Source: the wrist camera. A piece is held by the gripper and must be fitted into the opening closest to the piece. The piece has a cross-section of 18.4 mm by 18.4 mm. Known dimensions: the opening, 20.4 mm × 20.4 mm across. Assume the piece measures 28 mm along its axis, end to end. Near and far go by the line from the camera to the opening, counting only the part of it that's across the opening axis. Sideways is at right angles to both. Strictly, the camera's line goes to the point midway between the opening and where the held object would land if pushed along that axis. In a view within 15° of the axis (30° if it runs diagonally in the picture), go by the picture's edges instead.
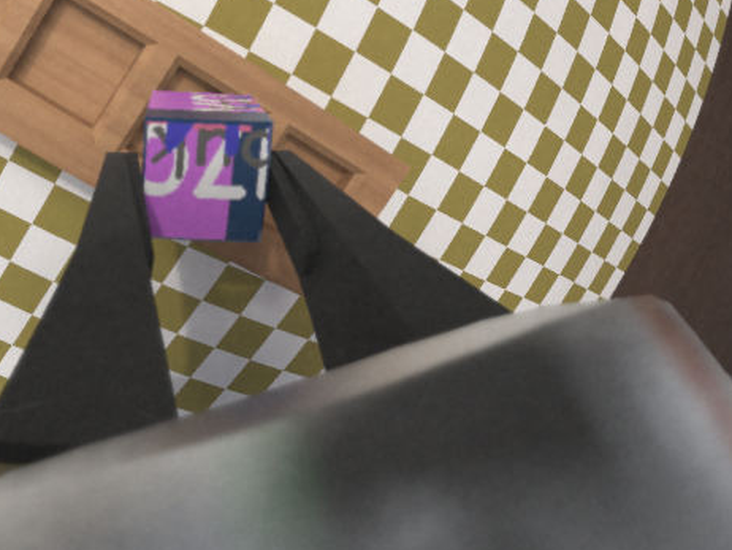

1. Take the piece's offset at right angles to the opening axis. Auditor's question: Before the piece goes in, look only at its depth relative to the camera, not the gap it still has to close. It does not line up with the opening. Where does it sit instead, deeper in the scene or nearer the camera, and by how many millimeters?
Nearer the camera, 1.2 mm
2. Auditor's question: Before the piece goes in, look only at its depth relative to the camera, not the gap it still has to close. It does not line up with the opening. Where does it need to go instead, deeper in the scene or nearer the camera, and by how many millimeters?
Deeper in the scene, 1.2 mm
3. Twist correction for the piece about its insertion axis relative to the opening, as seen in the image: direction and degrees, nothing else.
clockwise 30°
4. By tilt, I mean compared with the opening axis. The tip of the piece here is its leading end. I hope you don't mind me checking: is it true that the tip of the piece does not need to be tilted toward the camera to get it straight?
No
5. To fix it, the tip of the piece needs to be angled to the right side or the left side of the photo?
It needs to be angled to the left side.
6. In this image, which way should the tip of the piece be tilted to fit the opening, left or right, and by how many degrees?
Left, 5 degrees
